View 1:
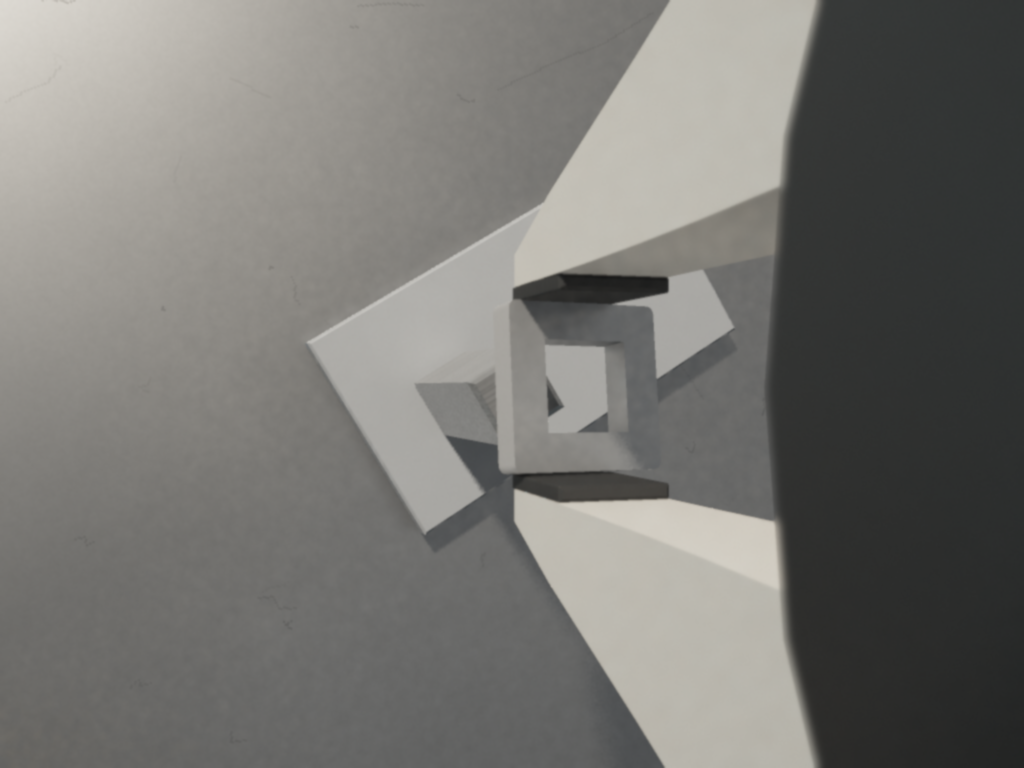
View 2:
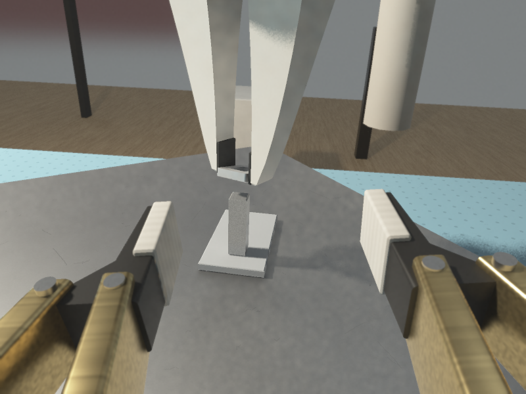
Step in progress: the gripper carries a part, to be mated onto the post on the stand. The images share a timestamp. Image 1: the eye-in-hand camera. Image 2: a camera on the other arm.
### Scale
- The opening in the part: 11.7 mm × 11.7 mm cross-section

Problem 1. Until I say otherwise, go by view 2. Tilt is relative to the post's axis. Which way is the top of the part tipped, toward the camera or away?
away

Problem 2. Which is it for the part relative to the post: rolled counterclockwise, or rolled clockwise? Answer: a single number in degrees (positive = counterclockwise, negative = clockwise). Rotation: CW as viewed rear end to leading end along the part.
-31

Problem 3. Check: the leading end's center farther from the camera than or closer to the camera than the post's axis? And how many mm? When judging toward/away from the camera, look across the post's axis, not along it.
Farther, 3.2 mm

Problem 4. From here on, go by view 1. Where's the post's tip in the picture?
(517, 394)

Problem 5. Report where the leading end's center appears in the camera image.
(568, 390)

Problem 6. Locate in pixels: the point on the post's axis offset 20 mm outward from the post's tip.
(567, 395)

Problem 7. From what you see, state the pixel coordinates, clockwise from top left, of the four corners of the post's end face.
(475, 384), (528, 351), (559, 405), (507, 438)

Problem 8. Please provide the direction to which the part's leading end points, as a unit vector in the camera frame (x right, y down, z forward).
[-0.45, 0.11, 0.89]

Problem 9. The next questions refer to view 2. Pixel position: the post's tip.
(239, 195)

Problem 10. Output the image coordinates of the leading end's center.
(243, 177)

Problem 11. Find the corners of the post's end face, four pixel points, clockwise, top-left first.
(233, 191), (248, 193), (245, 199), (230, 198)

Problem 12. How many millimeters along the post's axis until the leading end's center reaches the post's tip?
10.1 mm

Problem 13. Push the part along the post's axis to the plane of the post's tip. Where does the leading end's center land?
(243, 193)

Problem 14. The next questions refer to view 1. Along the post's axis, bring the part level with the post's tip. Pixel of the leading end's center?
(543, 390)
